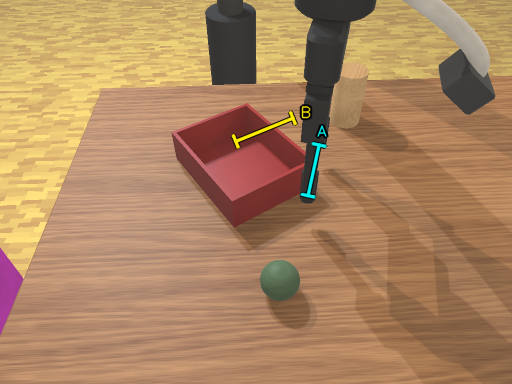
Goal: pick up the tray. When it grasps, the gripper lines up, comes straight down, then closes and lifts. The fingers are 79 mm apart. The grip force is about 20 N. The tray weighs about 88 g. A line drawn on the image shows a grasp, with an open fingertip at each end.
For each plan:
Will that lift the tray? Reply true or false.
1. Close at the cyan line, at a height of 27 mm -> false
